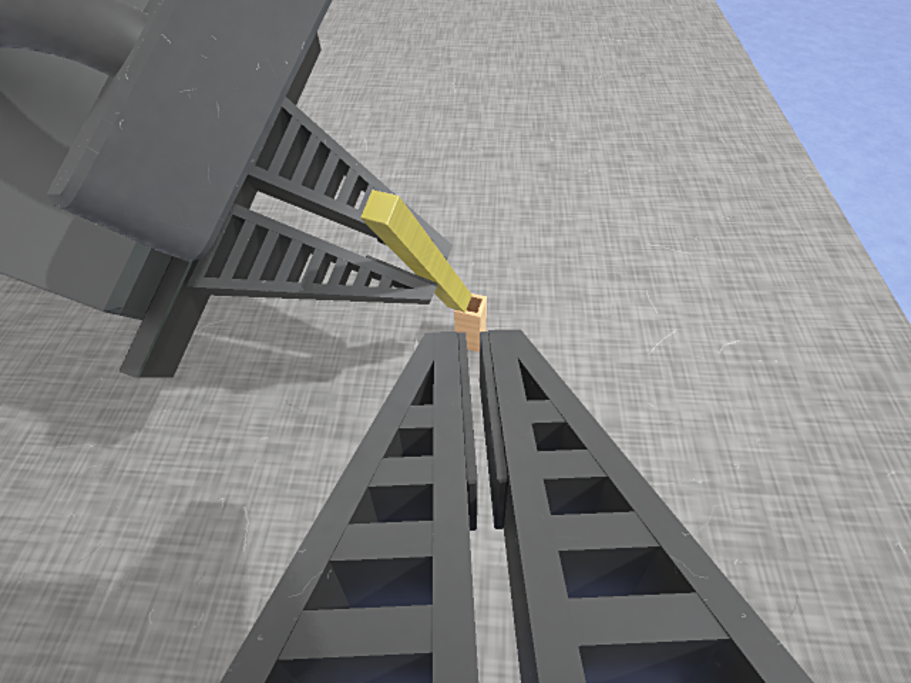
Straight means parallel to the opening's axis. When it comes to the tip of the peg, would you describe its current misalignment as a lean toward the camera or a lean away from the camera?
Away
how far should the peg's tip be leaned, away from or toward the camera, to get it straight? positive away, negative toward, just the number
-21.4°
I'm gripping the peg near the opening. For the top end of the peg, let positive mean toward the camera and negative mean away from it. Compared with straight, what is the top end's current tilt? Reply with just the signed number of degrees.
21.4
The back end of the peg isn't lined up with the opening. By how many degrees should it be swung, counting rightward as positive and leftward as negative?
+13.5°
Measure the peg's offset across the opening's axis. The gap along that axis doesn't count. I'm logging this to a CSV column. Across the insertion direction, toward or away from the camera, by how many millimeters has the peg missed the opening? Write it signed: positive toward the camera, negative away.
9.8
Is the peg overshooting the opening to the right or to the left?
left
